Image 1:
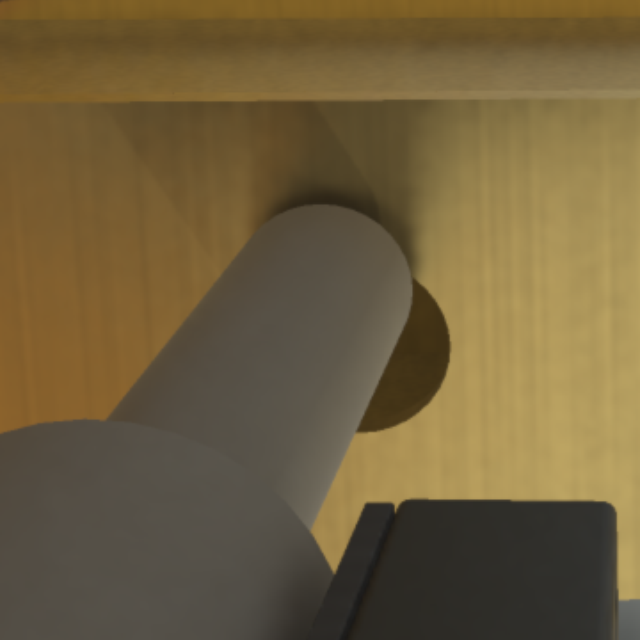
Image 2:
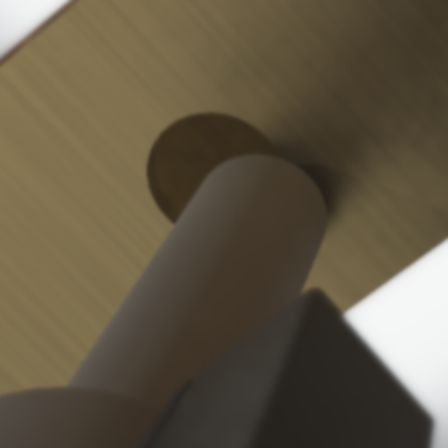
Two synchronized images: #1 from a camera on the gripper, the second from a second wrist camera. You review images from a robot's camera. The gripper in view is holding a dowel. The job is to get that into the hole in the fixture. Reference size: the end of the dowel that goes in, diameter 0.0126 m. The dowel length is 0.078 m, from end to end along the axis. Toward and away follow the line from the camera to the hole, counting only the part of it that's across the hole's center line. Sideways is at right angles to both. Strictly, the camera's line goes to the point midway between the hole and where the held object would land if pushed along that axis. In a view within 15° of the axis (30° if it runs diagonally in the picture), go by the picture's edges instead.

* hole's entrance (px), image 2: [216, 178]
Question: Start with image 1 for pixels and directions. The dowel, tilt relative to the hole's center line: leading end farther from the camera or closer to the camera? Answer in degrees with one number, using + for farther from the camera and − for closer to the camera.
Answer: 1
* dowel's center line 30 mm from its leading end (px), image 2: [173, 379]
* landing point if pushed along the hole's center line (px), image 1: [328, 279]
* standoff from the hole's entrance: 2.0 mm
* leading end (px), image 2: [261, 215]
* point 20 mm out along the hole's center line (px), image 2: [148, 268]
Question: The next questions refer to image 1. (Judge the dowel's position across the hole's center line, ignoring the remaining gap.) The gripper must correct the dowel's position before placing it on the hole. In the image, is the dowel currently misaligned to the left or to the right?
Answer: To the left
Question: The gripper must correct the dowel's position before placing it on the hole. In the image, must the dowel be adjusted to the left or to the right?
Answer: To the right
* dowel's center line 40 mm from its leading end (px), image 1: [161, 553]
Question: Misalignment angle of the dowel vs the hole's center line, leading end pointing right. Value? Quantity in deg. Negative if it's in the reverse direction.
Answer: 2
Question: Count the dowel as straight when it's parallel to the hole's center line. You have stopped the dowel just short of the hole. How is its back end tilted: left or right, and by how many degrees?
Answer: Left, 2°
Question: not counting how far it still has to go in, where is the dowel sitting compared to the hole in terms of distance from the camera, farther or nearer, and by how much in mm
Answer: nearer, 3.9 mm
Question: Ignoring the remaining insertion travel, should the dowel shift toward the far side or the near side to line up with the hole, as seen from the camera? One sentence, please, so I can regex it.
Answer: It should shift toward the far side.
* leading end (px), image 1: [323, 289]
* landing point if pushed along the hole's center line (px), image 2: [266, 207]
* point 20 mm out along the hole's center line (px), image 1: [303, 470]
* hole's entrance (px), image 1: [357, 346]
